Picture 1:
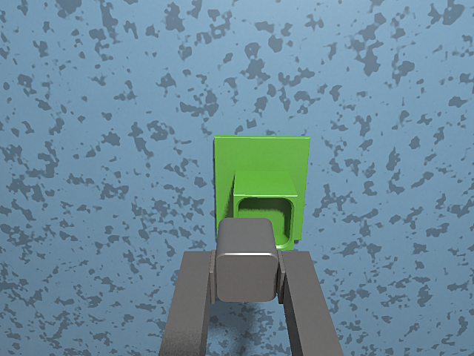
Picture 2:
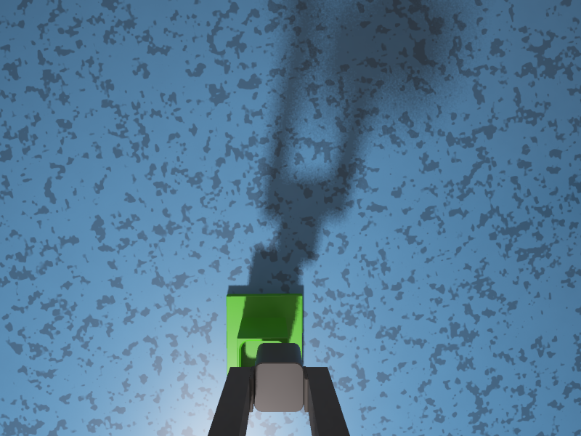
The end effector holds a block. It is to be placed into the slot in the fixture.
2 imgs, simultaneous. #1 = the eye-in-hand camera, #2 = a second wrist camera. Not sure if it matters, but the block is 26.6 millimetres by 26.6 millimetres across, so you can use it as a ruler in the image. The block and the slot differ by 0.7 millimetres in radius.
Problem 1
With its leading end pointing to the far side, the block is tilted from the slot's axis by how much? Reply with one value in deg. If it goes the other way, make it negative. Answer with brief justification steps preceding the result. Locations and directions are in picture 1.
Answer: If it were straight, the block would be seen about 32° from end-on
It's seen about 36° from end-on
Its rear end leans 36 - 32 = 4° to the far side, so its leading end points to the near side
So: -4

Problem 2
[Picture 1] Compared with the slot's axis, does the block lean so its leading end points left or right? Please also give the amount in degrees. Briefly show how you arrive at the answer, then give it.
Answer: Leading end at (245, 239)
20 mm back along its center line: (246, 266)
If it were straight, that would be at (245, 264)
The difference has a component of 1.0 px right
At about 2.23 px/mm, that's 1.0 / 2.23 = 0.4 mm
Its rear end leans asin(0.4 / 20) = 1° that way, so its leading end points left
So: 1 degree left

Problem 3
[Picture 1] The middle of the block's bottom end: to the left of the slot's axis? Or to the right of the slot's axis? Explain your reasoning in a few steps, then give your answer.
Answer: Leading end at (245, 239), slot at (264, 223)
Gap along the axis ≈ 9.4 mm
Pushed straight in, it lands at (245, 230)
Its miss has a component of 19.6 px left
Scale that way ≈ 1.88 px/mm
Offset = 19.6 / 1.88 = 10.4 mm
So: left

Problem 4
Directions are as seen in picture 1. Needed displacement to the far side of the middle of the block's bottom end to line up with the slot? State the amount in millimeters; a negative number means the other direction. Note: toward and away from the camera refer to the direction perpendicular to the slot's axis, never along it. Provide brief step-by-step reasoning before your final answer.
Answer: Picture 1: leading end at (245, 239), slot at (264, 223)
Picture 2: leading end at (278, 363), slot at (262, 362)
Let g be the gap along the axis, d the offset away from picture 1's camera, and s the offset to the right in picture 1
s ≈ -10.5 mm
In picture 1 it looks 6.9 mm out along the axis: 0.5 g + 0.87 d + 0.06 s = 6.9
In picture 2 it looks 0.3 mm out along the axis: 0.46 g - 0.88 d + 0.11 s = 0.3
Solving: g = 9.4 mm, d = 3.3 mm
So: -3.3
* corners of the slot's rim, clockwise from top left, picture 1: (238, 199), (292, 200), (289, 246), (237, 246)
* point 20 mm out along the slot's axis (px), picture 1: (266, 245)
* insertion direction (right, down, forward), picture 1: [0.03, -0.36, 0.93]
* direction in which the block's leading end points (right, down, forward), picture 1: [0.00, -0.41, 0.91]
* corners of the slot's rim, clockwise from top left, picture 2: (240, 341), (284, 341), (284, 383), (241, 384)
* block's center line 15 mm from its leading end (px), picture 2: (278, 375)
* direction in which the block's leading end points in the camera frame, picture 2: [0.00, 0.00, 1.00]
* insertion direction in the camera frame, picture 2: [-0.03, -0.06, 1.00]
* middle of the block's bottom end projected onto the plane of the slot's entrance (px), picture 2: (278, 356)

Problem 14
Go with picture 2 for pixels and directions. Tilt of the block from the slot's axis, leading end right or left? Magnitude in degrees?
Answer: 1 degree right
